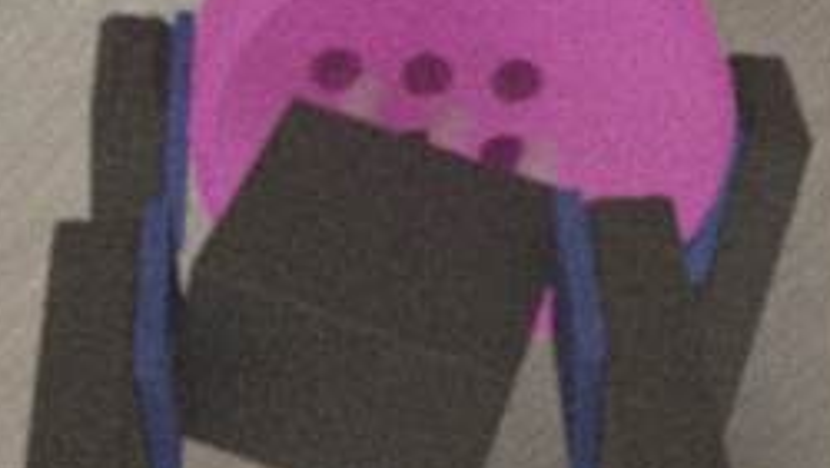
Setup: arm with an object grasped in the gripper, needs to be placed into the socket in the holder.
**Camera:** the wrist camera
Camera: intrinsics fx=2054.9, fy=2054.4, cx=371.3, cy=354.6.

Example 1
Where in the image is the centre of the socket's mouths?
(422, 116)
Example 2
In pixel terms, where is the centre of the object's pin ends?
(445, 158)
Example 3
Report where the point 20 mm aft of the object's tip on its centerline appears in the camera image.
(384, 286)
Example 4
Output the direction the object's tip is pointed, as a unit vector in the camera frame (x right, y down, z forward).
[0.27, -0.59, 0.76]
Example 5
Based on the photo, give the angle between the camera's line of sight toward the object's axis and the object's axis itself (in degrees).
35
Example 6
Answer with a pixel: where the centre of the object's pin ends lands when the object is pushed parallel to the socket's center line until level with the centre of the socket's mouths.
(441, 121)
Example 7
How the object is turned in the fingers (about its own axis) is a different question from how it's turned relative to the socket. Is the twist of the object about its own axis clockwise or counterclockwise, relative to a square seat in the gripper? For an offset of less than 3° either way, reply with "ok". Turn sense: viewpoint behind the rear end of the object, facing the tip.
Clockwise
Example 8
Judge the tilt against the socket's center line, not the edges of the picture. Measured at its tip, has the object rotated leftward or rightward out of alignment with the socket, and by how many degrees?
Rightward, 18°
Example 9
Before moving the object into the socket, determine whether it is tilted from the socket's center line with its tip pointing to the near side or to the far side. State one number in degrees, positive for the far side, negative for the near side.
+5
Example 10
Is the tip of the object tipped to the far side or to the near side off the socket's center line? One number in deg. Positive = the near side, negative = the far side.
-5
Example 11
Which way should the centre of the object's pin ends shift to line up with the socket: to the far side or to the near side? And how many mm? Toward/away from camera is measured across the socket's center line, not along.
0.8 mm to the near side
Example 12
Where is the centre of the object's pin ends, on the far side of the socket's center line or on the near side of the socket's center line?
Far side
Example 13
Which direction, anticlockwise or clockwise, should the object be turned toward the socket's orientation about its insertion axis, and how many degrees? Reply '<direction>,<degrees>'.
anticlockwise,6
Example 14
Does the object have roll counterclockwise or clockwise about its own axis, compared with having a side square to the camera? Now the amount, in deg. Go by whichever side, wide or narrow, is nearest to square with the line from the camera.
8° counterclockwise
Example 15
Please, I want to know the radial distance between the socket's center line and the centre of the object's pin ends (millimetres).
1.9
